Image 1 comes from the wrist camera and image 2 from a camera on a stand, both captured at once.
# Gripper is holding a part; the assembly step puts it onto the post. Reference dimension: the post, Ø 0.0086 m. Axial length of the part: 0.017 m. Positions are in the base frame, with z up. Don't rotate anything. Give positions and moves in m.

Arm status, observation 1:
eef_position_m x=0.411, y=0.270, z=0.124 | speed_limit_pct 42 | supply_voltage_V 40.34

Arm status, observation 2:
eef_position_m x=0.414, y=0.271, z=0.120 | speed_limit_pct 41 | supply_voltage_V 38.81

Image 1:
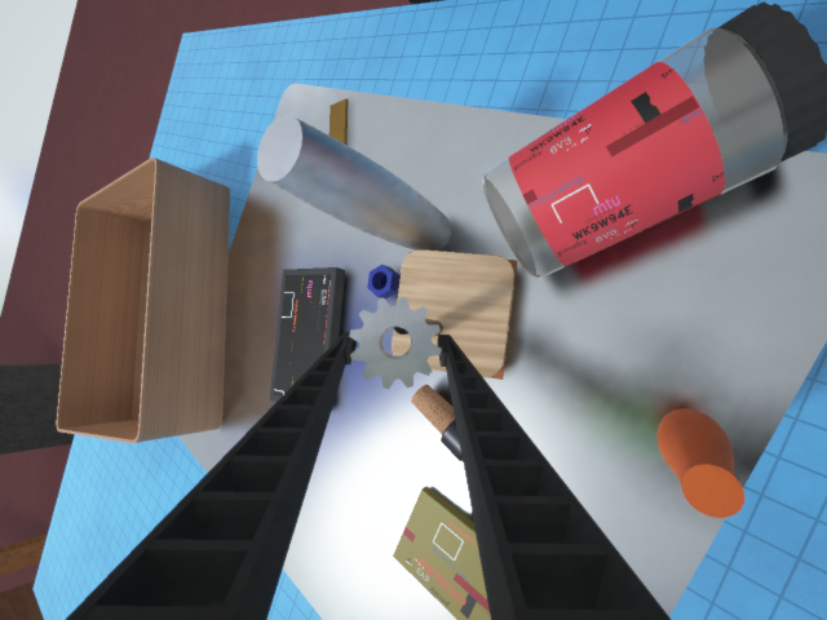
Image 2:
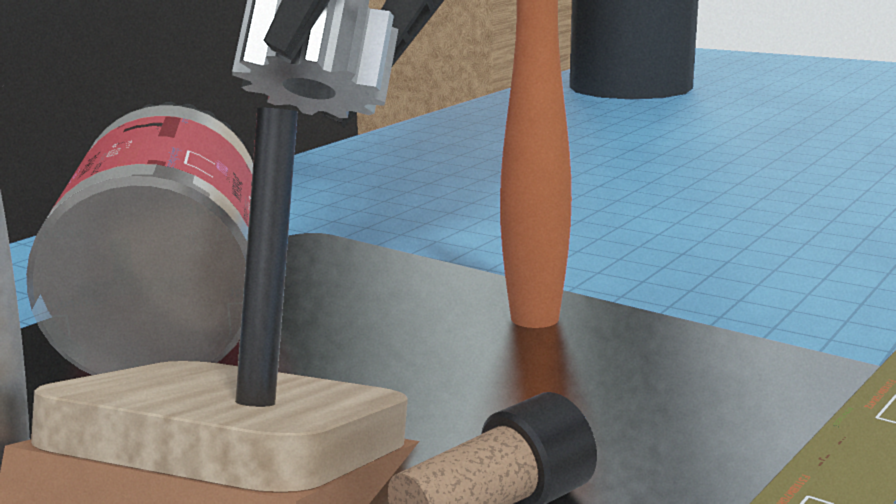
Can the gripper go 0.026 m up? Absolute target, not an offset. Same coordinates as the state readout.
x=0.414, y=0.271, z=0.146
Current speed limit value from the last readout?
41%
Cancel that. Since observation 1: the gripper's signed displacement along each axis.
x=0.003, y=0.001, z=-0.004
